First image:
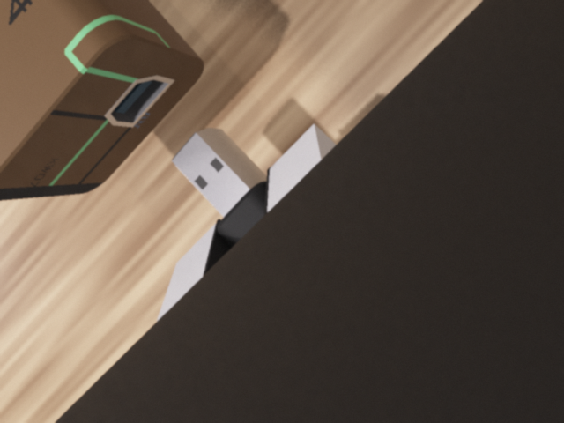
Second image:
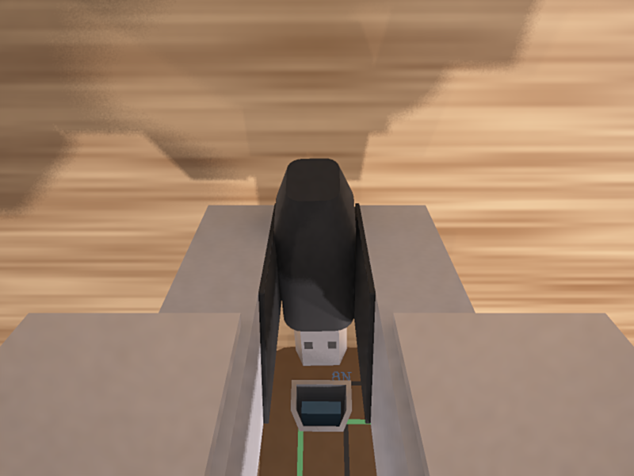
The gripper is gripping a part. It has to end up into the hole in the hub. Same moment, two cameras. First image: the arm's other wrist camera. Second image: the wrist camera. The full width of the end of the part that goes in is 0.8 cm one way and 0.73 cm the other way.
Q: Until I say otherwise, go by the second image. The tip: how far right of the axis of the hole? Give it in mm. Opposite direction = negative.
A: 0

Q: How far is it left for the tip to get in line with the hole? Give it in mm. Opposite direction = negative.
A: 0

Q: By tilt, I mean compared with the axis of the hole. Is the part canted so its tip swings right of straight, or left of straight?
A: Right

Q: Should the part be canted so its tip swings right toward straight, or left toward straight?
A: Left

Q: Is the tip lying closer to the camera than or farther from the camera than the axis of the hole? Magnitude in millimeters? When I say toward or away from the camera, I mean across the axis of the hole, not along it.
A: Farther, 5 mm

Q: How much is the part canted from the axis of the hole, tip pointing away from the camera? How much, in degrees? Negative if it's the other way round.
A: 0
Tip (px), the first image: (193, 146)
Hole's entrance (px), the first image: (137, 101)
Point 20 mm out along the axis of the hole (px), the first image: (227, 204)
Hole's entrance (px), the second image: (321, 405)
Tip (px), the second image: (321, 346)
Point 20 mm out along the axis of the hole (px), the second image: (323, 333)
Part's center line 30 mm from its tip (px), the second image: (314, 210)
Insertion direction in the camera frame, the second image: [-0.01, 0.69, 0.73]
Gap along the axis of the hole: 9 mm
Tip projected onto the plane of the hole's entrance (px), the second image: (320, 376)
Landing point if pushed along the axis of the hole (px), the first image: (156, 103)

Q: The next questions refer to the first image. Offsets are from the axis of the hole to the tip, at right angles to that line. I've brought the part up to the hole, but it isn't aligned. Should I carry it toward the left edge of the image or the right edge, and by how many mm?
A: The left edge, 2 mm
